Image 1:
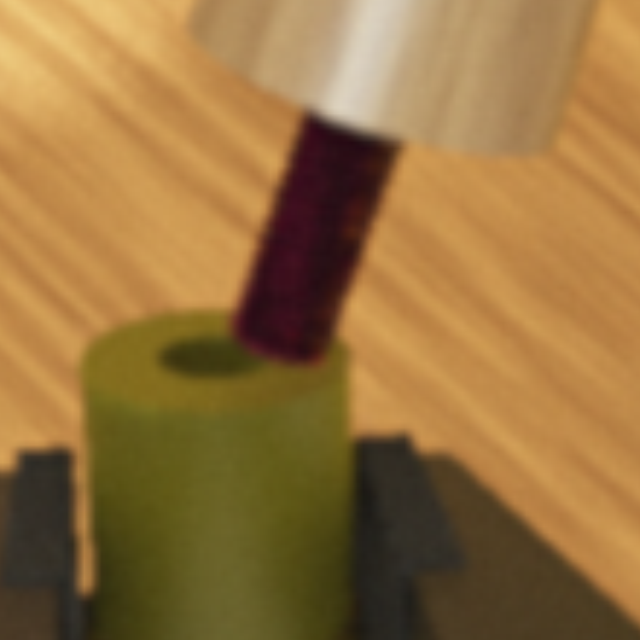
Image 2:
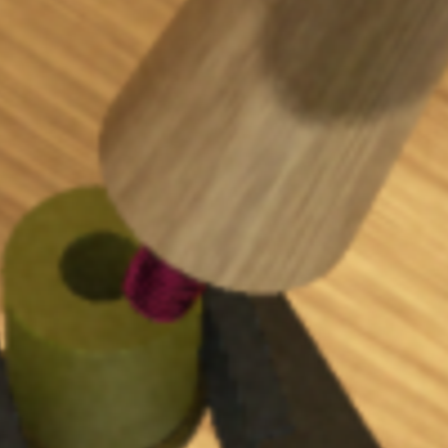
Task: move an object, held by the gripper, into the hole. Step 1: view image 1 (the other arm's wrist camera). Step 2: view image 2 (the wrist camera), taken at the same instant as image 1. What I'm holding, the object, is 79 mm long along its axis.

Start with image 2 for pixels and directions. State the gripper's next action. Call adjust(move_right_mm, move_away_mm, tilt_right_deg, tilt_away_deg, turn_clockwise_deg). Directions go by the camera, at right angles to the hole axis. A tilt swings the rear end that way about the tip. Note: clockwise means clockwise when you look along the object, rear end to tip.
adjust(-5.8, 5.5, -18, -1, 0)
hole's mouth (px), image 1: [215, 356]
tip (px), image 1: [277, 343]
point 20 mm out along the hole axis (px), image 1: [209, 104]
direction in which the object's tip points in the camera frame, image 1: [-0.27, 0.87, 0.41]
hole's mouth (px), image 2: [102, 266]
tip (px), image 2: [157, 292]
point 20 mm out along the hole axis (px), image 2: [102, 152]
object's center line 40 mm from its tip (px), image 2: [305, 55]
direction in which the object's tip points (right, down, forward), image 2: [-0.35, 0.57, 0.75]
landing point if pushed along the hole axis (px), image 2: [156, 311]
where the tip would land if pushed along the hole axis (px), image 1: [277, 388]
